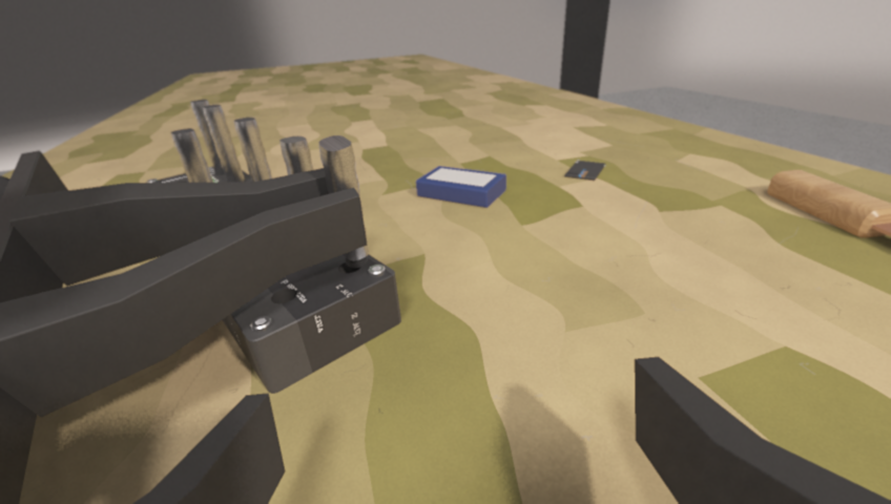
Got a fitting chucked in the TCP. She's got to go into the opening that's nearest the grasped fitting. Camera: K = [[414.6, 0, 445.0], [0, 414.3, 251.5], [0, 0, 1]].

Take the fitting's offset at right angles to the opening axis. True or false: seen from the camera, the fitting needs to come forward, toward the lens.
True
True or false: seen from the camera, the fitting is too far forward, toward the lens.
False
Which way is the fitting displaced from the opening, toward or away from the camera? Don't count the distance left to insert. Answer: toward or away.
away
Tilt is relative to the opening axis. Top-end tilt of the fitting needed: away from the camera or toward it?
The top end needs tilting 12° away from the camera.
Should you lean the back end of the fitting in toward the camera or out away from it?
away
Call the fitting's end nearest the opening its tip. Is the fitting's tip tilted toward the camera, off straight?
No.
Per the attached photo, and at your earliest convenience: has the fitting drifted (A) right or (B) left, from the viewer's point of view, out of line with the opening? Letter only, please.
A
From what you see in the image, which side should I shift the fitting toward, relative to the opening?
The left
